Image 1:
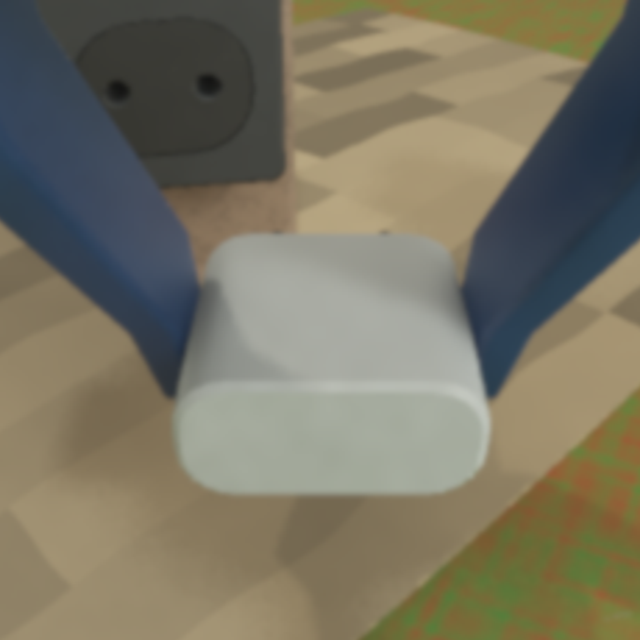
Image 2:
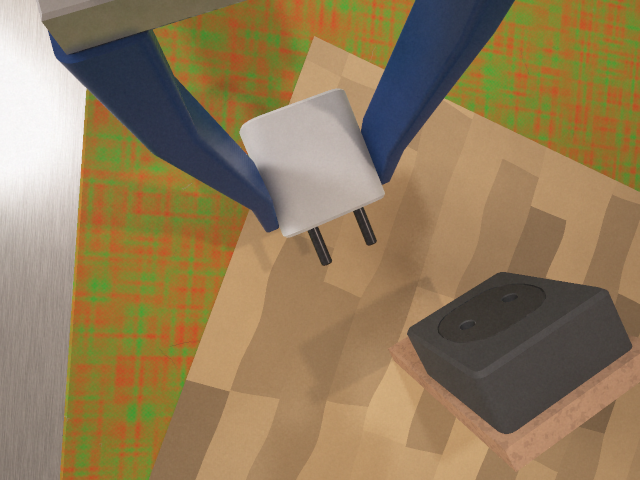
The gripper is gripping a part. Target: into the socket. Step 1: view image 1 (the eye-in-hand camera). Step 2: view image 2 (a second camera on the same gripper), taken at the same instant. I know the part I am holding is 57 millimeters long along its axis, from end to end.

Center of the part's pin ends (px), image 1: (330, 240)
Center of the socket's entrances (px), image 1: (162, 89)
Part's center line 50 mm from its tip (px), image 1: (330, 412)
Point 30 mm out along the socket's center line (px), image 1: (150, 140)
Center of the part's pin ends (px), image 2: (350, 254)
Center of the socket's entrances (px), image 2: (488, 310)
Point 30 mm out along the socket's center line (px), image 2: (452, 236)
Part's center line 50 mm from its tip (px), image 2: (298, 129)
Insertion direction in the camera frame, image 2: [0.47, 0.88, 0.11]
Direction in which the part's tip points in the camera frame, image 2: [0.38, 0.92, 0.10]
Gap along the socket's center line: 39.3 mm
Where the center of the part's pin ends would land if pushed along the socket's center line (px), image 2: (396, 341)
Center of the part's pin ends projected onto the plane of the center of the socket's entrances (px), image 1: (313, 158)
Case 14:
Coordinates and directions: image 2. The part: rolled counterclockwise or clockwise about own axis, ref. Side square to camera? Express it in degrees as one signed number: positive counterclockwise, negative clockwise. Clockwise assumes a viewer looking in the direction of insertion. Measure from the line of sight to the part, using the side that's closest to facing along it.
13
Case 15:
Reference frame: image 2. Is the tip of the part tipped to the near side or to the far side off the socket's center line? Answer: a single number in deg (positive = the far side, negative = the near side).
-1
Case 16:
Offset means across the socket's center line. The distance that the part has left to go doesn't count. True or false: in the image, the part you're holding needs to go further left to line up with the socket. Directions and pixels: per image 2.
False
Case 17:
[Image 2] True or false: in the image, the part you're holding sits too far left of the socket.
True
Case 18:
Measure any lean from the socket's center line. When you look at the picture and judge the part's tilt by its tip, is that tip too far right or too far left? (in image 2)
The tip is too far left.
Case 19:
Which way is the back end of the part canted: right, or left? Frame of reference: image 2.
It's canted right.
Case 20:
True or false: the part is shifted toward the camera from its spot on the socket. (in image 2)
False
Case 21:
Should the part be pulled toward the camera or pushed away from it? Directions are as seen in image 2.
pulled
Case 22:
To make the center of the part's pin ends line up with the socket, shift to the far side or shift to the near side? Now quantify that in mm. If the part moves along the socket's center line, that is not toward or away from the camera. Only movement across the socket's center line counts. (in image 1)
Near side, 16.8 mm
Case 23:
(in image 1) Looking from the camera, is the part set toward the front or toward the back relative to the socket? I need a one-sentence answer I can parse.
It is set toward the back.
